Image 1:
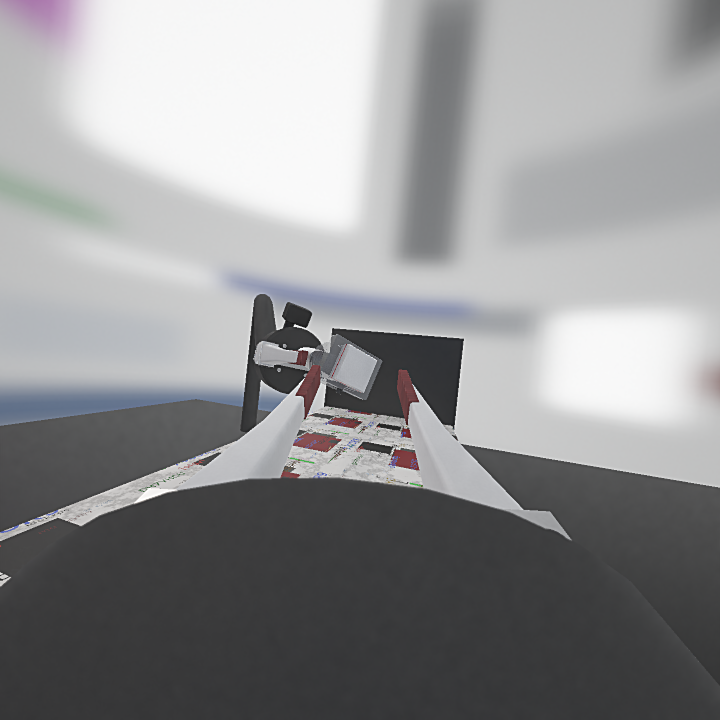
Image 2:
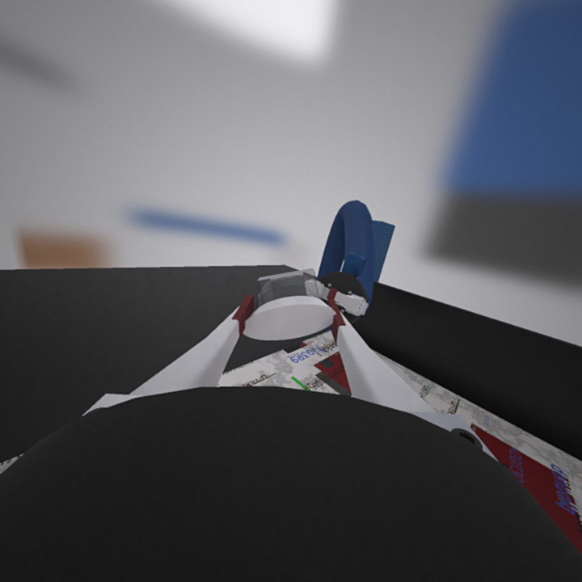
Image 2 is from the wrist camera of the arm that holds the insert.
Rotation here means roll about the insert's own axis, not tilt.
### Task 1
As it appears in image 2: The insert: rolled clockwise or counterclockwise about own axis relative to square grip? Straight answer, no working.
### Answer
counterclockwise

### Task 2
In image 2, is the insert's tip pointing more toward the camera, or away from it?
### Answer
away

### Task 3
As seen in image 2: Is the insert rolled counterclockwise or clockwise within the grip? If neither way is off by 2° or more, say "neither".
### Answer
counterclockwise
